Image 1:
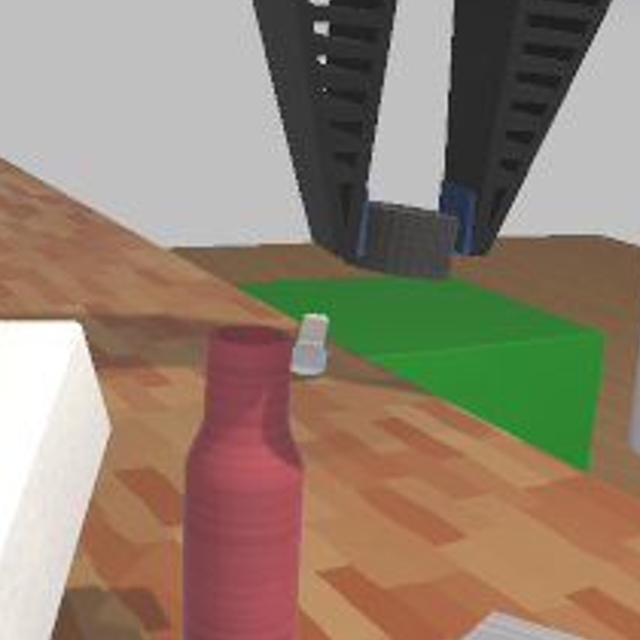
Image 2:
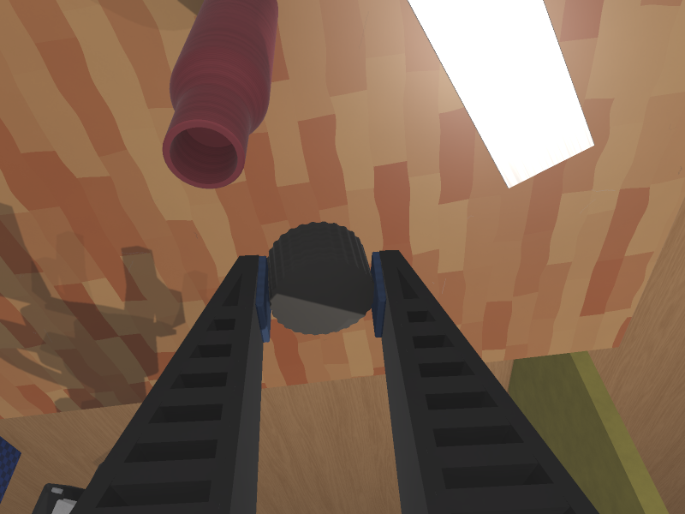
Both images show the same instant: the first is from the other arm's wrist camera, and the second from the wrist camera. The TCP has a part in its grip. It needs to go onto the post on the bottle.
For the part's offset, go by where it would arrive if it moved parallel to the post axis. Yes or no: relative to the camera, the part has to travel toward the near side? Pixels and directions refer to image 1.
No

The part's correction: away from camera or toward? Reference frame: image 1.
Away from the camera.

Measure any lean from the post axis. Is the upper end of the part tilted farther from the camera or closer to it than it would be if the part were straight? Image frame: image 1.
farther

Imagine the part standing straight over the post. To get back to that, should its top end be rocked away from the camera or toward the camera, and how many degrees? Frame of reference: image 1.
Toward the camera, 4 degrees.

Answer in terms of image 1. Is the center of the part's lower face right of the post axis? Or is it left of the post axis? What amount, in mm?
Right, 33.1 mm

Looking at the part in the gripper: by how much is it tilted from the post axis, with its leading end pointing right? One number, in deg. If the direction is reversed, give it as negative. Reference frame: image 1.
-5

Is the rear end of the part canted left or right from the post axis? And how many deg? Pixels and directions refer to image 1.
Right, 5 degrees
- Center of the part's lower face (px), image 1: x=395, y=268
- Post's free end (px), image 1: x=250, y=334
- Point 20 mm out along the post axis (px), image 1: x=254, y=253
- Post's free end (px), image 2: x=203, y=156
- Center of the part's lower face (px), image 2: x=316, y=260
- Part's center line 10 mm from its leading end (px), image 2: x=321, y=288
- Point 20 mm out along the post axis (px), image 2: x=191, y=205
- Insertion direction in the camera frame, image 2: [-0.05, -0.68, 0.73]
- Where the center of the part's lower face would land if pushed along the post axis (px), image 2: x=314, y=211
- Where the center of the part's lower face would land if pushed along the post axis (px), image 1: x=388, y=352

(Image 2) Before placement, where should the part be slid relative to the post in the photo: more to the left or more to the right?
It should be slid more to the left.

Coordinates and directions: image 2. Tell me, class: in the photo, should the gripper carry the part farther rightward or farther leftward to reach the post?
It should carry it farther leftward.
